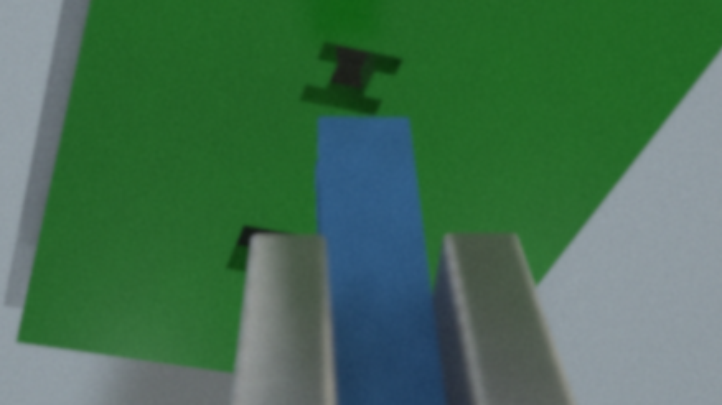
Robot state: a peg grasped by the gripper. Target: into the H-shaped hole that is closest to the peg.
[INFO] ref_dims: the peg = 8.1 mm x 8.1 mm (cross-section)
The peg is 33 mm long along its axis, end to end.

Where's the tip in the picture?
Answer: (360, 147)
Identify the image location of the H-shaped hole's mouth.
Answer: (350, 80)
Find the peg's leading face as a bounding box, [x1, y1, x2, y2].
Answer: [315, 116, 407, 176]
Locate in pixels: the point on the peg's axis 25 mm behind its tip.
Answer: (380, 402)
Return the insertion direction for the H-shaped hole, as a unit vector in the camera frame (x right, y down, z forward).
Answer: [-0.02, -0.65, 0.76]
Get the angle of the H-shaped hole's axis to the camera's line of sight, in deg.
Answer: 43°
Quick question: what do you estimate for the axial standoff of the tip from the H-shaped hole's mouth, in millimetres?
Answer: 10.0 mm
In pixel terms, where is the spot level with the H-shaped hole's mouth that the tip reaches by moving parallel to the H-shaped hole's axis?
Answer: (353, 74)
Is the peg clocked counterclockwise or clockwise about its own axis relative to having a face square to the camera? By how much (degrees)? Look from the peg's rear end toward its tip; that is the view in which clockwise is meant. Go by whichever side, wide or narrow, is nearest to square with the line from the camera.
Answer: Clockwise, 7°
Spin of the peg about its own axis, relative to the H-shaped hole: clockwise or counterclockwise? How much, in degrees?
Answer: Counterclockwise, 16°
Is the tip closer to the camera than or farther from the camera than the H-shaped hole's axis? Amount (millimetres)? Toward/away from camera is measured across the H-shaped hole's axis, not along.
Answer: Closer, 0.8 mm
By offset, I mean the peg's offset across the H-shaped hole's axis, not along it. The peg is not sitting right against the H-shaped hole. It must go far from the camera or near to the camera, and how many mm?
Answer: Far from the camera, by 0.8 mm.
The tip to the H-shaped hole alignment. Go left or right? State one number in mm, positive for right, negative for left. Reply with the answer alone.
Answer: -0.3
